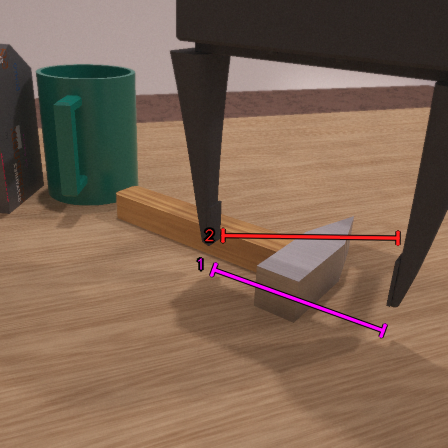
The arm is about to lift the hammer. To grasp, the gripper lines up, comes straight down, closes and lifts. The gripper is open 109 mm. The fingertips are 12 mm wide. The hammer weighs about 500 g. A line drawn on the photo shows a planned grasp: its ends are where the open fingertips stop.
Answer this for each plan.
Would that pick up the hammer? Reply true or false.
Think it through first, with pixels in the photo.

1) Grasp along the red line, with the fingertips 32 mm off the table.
Open fingertips: (223, 235) and (397, 238)
Way in: clear.
Between the pads: nothing. They close 5 mm short of it.
Answer: false
